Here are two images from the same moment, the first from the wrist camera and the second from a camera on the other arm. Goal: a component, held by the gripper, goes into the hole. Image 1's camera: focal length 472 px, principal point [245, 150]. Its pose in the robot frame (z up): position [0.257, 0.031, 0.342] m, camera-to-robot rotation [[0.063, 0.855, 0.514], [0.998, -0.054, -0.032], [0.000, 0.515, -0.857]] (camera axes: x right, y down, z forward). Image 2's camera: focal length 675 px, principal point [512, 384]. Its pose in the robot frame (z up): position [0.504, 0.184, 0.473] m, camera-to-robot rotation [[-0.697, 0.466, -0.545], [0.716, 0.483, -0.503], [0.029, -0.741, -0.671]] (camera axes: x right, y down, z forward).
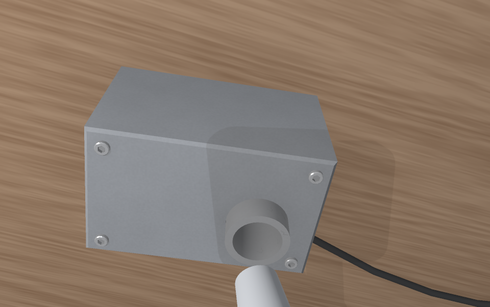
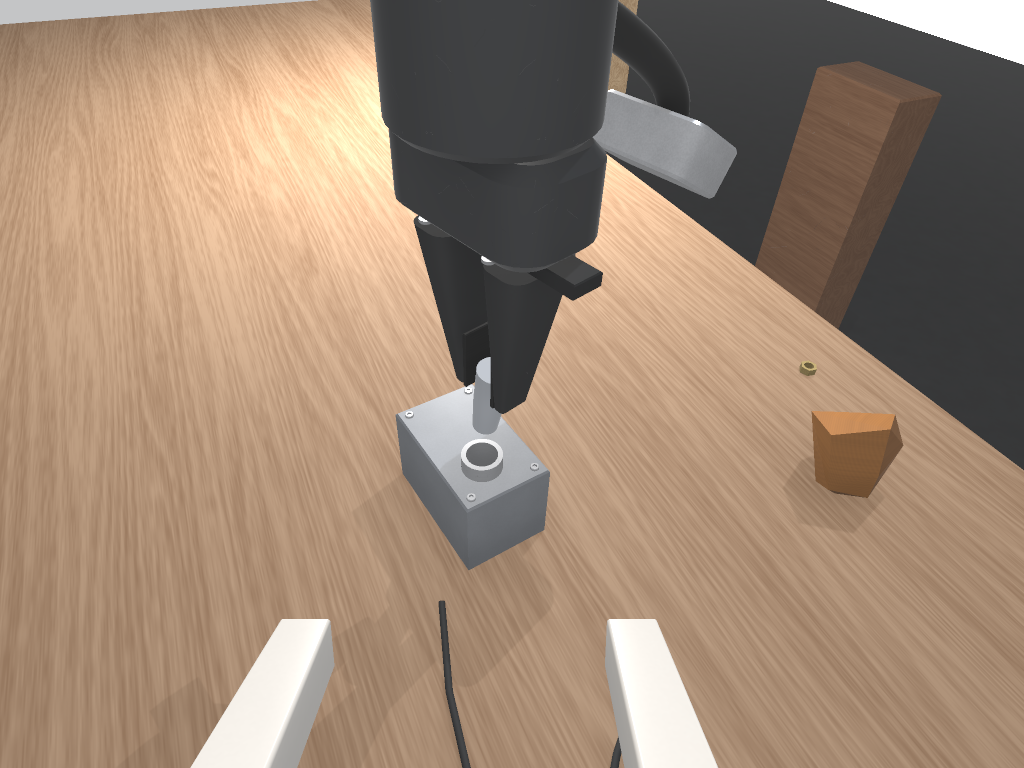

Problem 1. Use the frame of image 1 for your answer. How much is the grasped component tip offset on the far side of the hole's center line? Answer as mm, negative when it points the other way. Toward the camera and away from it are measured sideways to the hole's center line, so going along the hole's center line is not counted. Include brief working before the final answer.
Image 1: leading end at [256, 281], hole at [257, 241]
Image 2: leading end at [485, 424], hole at [482, 454]
Let g be the gap along the axis, d the offset away from image 1's camera, and s the offset to the right in image 1
s ≈ -0.6 mm
In image 1 it looks 10.4 mm out along the axis: 0.67 g + 0.74 d = 10.4
In image 2 it looks 13.8 mm out along the axis: 0.67 g - 0.5 d - 0.55 s = 13.8
Solving: g = 18.3 mm, d = -2.5 mm
=> -2.5
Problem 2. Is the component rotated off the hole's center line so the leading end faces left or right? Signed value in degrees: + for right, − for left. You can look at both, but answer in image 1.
-10
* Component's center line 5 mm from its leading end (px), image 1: [260, 295]
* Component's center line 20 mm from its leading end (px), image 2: [489, 397]
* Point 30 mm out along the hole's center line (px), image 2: [482, 409]
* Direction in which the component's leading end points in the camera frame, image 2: [-0.13, 0.64, 0.76]
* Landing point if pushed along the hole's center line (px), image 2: [485, 450]
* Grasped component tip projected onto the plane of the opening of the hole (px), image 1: [255, 235]
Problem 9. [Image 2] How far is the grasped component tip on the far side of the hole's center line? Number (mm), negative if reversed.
2.1
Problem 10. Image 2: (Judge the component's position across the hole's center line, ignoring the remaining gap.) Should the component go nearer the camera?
Yes
